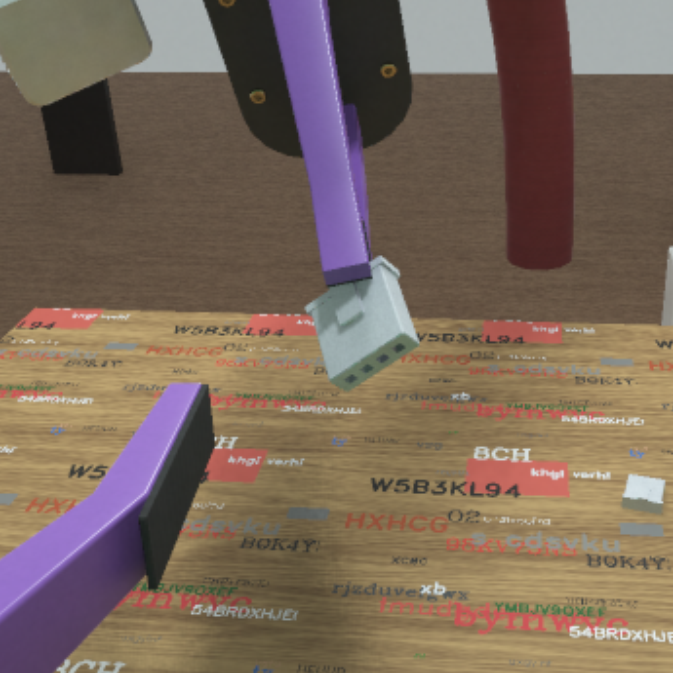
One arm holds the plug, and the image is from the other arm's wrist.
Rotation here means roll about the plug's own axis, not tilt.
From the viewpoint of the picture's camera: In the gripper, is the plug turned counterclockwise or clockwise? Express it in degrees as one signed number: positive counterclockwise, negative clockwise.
26

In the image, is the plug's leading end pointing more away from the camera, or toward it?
toward
